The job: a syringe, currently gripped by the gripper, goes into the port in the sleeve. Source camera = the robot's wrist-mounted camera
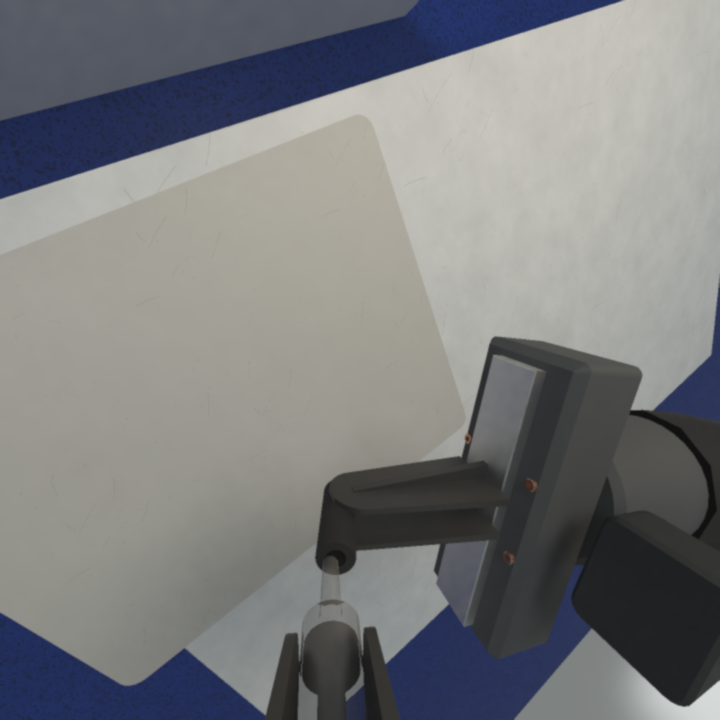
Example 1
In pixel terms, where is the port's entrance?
(335, 558)

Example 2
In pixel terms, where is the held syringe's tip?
(330, 563)

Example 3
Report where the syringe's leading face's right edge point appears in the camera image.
(337, 562)

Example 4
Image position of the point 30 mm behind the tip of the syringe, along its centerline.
(331, 660)

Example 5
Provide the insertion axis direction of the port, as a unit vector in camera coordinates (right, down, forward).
[-0.02, -0.22, 0.97]

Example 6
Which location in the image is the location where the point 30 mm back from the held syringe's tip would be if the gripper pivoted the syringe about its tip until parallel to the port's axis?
(322, 670)

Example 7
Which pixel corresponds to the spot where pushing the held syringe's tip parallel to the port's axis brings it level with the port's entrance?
(330, 561)

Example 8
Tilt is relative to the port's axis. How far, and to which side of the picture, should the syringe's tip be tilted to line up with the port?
4° to the right

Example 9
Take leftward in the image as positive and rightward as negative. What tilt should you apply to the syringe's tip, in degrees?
-4°

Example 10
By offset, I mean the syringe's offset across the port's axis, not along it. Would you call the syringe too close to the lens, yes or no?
No

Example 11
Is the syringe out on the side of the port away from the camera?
Yes

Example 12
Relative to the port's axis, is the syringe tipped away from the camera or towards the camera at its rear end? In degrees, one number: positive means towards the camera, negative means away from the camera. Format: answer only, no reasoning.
5

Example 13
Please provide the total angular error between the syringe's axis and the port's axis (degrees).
6°
